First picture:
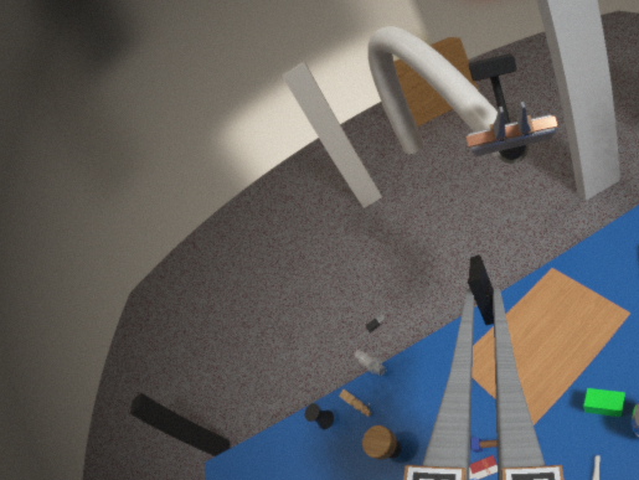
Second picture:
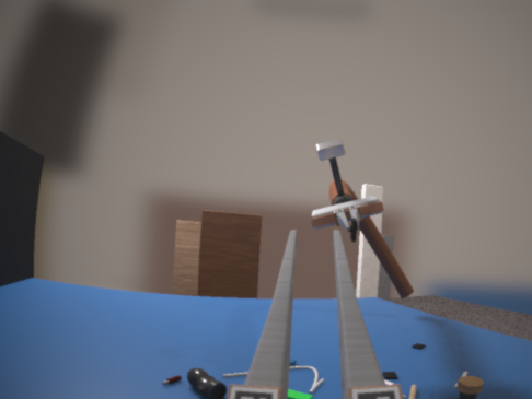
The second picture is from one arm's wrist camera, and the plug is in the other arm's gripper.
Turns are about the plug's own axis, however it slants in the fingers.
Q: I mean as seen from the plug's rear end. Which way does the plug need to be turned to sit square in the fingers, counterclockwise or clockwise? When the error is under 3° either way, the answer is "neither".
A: Clockwise
